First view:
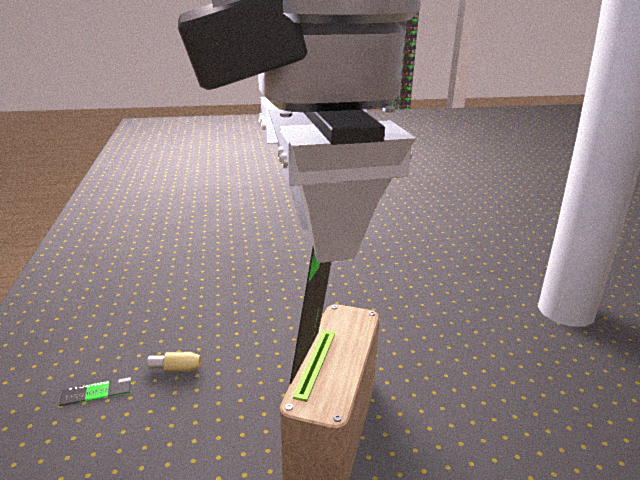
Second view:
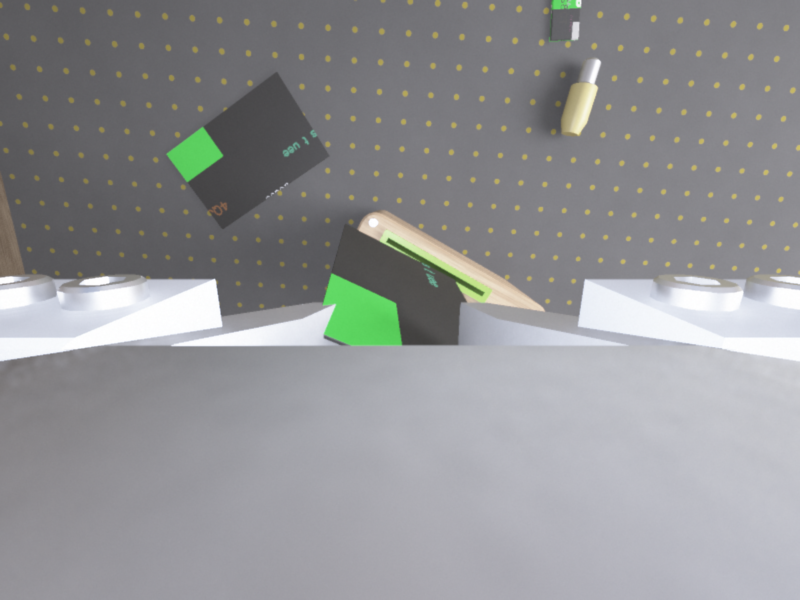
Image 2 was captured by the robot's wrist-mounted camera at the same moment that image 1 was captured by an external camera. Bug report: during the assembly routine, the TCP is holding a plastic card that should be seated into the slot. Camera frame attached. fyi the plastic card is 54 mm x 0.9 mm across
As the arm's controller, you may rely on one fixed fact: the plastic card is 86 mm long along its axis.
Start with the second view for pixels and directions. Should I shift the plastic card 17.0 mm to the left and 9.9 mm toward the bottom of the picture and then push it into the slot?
Not yet. That move goes the wrong way. Swing the plastic card's back end 4.4° to the left and 9.9° toward the top of the picture, pivoting on its tip. Shift the plastic card 17.0 mm to the right and 9.9 mm toward the bottom of the picture. Then slide it straight in.

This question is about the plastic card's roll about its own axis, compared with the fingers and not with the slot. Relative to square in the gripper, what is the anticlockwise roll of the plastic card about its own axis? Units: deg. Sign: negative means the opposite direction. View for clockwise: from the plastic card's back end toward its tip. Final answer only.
-29.2
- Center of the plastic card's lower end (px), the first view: (305, 356)
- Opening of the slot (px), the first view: (315, 361)
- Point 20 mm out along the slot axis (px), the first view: (315, 334)
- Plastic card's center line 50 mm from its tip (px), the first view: (320, 273)
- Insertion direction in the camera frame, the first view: [-0.01, 0.89, 0.46]
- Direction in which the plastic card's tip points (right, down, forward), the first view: [-0.16, 0.92, 0.35]
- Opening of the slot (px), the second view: (436, 267)
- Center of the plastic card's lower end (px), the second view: (402, 253)
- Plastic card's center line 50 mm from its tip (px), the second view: (415, 305)
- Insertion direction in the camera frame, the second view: [0.00, -0.27, 0.96]
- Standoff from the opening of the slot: 19.6 mm
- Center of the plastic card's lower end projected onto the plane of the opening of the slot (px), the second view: (401, 247)
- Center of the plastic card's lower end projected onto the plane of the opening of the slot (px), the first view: (305, 383)

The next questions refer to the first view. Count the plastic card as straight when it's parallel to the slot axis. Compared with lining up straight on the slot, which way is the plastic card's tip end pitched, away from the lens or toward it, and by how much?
Toward the lens, 6.5°

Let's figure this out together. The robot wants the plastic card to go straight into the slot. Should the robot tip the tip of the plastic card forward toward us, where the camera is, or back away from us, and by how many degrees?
Back away from us, 6.5 degrees.
